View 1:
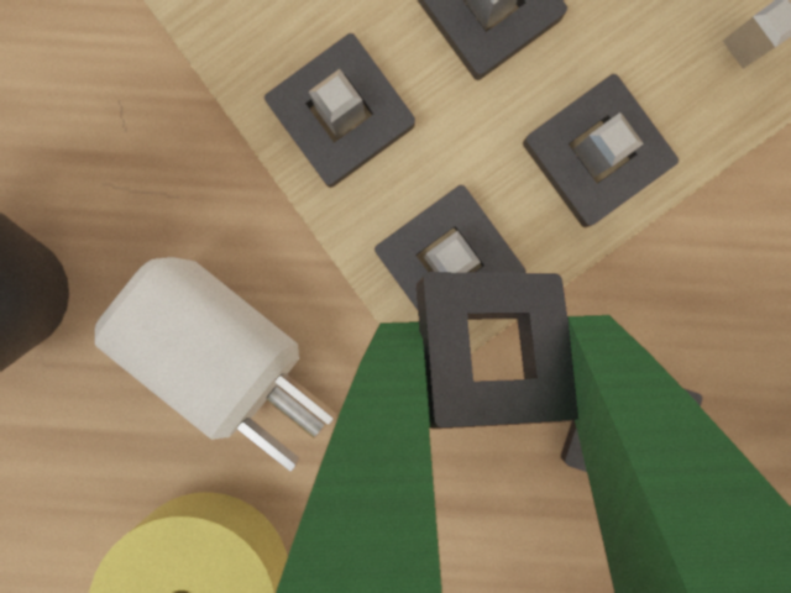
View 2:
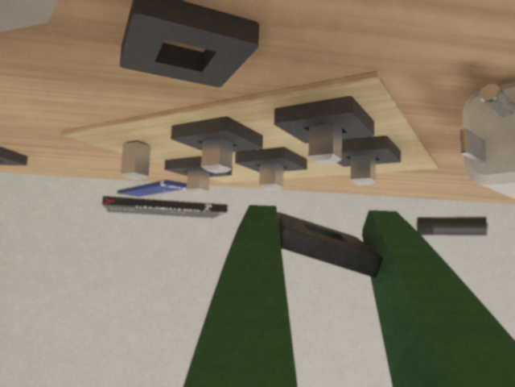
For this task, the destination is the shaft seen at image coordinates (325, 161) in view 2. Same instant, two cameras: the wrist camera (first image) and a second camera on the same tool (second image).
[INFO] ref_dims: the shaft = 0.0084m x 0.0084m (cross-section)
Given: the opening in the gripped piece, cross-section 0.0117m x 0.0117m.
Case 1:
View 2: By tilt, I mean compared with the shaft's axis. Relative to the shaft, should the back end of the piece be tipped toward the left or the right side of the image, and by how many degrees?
Toward the right side, 18 degrees
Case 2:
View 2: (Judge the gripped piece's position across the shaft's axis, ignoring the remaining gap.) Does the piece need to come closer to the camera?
No.
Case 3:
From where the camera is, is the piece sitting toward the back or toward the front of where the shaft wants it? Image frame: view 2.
front
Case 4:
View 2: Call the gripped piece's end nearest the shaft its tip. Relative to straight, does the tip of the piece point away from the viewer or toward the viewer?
toward
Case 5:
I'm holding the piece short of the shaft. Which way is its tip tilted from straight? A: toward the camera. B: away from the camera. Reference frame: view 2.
A
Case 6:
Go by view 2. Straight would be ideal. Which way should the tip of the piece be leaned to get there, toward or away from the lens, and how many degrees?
Away from the lens, 11°
